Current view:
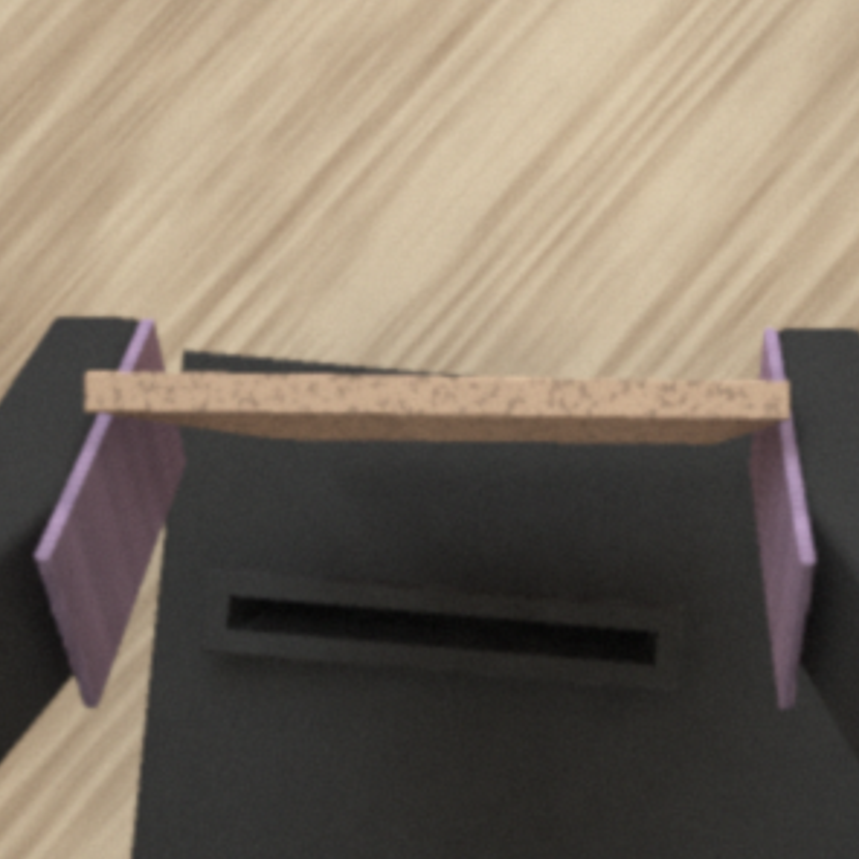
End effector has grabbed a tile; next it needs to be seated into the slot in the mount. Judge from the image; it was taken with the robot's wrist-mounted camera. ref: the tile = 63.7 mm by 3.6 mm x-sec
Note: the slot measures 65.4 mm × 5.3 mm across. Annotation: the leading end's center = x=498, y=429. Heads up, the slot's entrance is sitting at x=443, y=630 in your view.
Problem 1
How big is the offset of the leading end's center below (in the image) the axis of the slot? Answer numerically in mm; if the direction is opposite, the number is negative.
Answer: -30.5
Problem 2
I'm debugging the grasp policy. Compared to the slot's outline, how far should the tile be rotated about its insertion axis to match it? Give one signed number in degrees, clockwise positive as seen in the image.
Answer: 4.6°
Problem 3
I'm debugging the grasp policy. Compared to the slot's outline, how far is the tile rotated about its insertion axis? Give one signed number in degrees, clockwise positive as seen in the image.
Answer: -4.6°
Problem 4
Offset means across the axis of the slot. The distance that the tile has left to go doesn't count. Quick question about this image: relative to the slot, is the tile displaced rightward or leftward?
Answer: It's displaced rightward.
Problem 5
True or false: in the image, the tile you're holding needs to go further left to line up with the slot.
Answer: True
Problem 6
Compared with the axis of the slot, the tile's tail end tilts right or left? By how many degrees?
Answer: 0.0 deg
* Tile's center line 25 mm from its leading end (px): x=486, y=421
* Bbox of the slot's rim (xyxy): [225, 594, 658, 665]
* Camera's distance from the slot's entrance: 22.2 cm
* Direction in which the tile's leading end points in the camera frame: [-0.05, 0.03, 1.00]
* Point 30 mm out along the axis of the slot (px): x=420, y=654
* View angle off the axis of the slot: 8.2 deg
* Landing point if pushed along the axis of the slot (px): x=502, y=431
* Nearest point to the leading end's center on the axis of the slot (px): x=437, y=637
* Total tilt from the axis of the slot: 0.0 deg
